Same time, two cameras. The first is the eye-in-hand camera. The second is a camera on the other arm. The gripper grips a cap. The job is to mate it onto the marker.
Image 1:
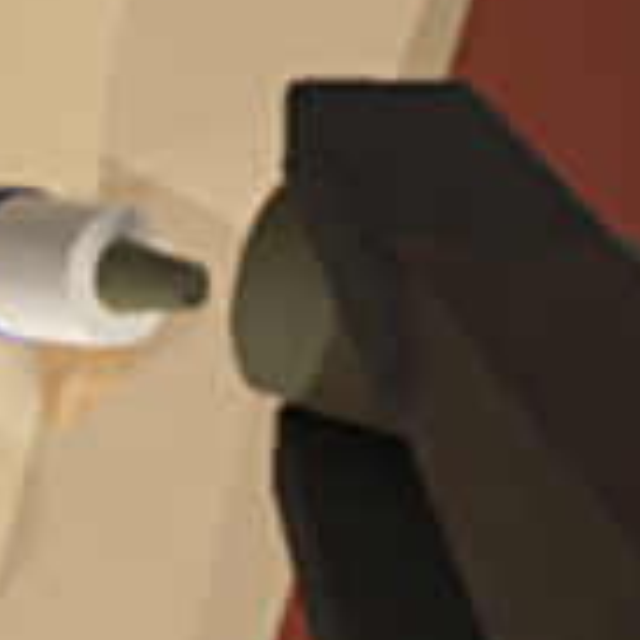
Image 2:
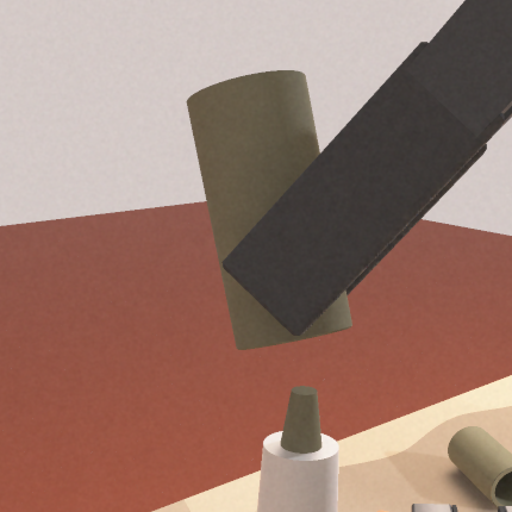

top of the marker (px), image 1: (193, 286)
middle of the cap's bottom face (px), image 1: (282, 281)
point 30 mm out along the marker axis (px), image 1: (470, 325)
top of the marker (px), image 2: (304, 390)
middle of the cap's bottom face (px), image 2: (294, 338)
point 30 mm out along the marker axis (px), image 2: (314, 209)
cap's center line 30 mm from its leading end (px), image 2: (258, 153)
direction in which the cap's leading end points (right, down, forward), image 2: [0.20, 0.97, 0.12]
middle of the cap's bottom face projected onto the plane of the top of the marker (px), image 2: (291, 391)
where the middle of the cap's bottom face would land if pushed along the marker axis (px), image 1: (208, 271)
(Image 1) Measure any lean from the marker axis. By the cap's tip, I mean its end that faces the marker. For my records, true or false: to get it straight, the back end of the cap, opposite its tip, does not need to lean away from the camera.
True
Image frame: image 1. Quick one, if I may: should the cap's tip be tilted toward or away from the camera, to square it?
Away
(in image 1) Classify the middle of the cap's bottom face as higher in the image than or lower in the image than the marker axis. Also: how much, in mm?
higher, 1.5 mm
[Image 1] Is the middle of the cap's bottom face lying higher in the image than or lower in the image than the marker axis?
higher
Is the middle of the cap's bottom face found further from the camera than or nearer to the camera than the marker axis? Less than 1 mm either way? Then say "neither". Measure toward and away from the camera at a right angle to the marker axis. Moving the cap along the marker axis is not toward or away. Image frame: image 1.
further
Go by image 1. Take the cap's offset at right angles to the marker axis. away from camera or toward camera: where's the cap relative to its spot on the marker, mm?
away from camera, 1.6 mm
